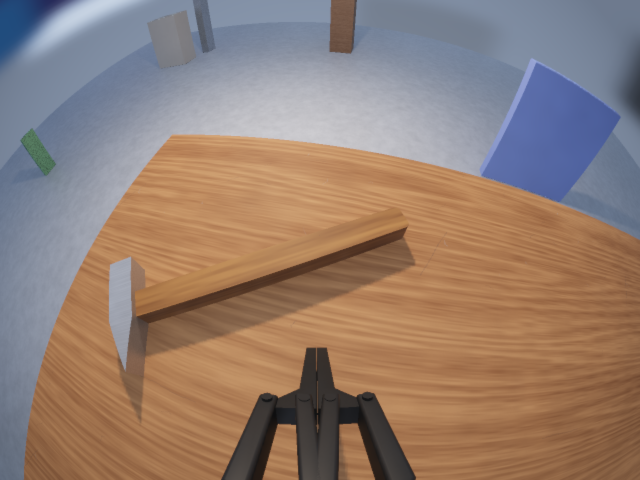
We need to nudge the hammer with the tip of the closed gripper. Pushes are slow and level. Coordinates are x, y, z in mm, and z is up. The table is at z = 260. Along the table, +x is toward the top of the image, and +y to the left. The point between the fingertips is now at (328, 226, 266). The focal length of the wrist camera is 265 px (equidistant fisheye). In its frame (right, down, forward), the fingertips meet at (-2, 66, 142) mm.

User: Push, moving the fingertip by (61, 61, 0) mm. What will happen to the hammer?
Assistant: It slides, and turns counterclockwise by about 20° (seen from above).
